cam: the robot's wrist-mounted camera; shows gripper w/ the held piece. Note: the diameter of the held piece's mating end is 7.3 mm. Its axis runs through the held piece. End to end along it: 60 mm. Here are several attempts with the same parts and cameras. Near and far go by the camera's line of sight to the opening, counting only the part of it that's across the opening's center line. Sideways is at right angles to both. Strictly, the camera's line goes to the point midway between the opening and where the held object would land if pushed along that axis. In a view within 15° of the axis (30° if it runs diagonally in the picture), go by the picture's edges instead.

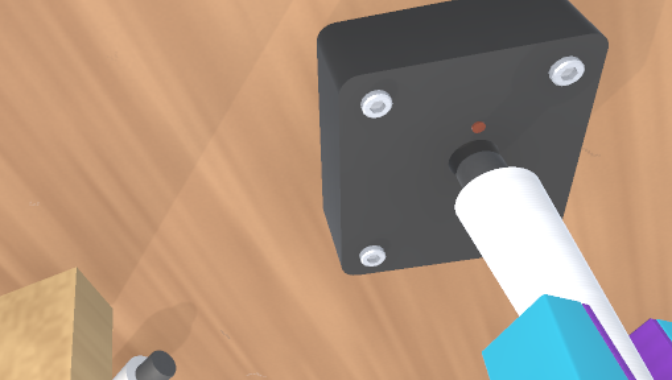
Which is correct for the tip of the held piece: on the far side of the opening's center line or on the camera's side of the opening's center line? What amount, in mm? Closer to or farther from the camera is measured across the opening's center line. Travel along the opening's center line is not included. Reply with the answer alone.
0.0 mm

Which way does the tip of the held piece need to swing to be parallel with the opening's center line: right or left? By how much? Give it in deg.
0 degrees

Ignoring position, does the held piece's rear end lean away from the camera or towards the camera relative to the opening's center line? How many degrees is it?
0 degrees

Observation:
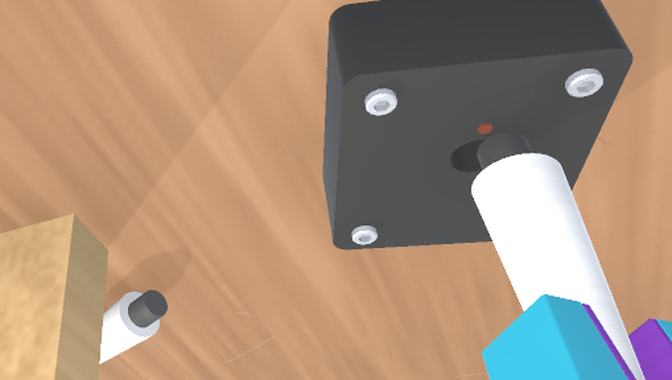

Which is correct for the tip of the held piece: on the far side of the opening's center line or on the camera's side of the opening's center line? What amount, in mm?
0.7 mm to the camera's side

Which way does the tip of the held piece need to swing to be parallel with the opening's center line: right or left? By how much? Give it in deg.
2 degrees right

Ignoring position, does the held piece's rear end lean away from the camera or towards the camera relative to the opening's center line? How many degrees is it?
2 degrees towards

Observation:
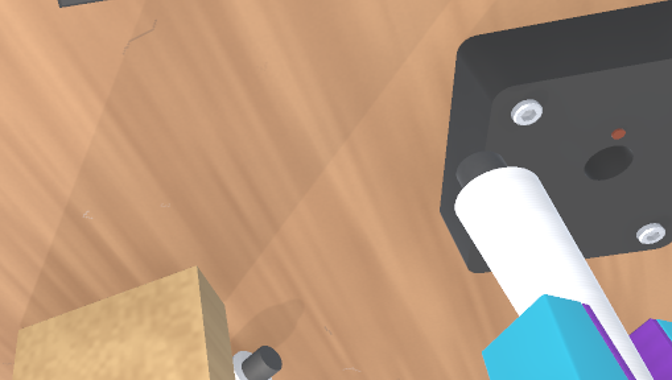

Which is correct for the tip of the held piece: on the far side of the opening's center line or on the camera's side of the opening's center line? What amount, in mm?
22.7 mm to the camera's side

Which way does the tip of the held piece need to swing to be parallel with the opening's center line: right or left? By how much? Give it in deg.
0 degrees

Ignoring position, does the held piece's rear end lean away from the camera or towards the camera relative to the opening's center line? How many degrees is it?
0 degrees

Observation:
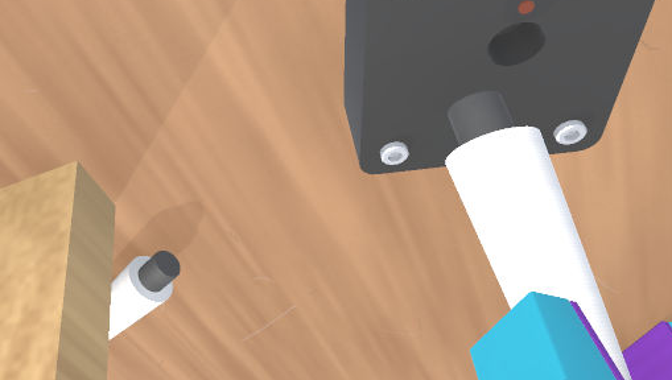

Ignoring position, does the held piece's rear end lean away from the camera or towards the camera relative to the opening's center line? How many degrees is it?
21 degrees away

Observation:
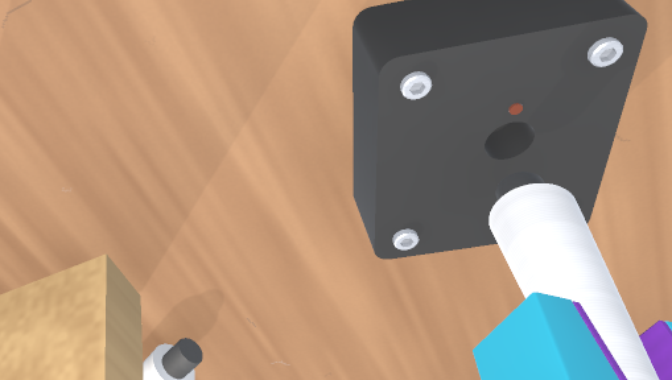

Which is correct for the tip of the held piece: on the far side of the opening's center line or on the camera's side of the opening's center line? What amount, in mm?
4.8 mm to the far side

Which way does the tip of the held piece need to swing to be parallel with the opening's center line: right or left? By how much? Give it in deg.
4 degrees left

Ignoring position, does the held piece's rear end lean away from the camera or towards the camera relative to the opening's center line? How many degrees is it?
11 degrees towards

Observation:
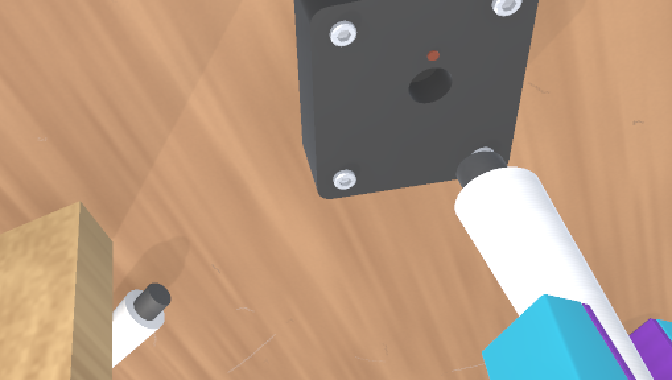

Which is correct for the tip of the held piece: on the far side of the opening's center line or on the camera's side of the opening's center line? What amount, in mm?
0.0 mm

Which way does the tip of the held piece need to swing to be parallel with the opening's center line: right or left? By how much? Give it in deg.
0 degrees

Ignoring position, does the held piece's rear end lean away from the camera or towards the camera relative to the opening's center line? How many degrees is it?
0 degrees

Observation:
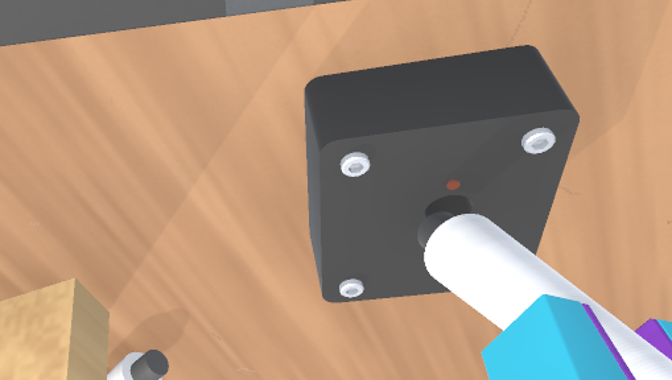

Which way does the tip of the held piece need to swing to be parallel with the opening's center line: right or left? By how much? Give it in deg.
20 degrees right

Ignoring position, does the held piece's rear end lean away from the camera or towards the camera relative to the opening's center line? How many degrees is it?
19 degrees towards

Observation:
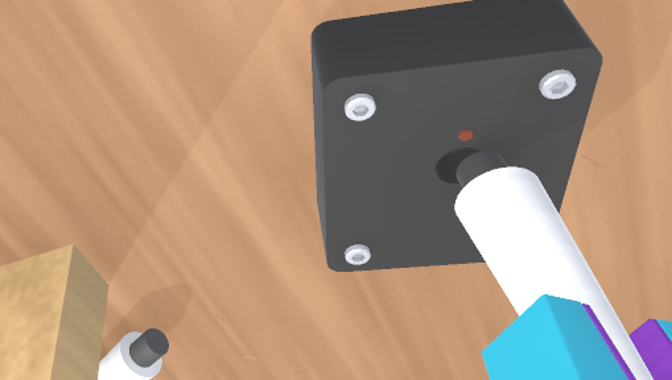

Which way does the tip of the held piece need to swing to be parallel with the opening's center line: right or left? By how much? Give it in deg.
6 degrees right
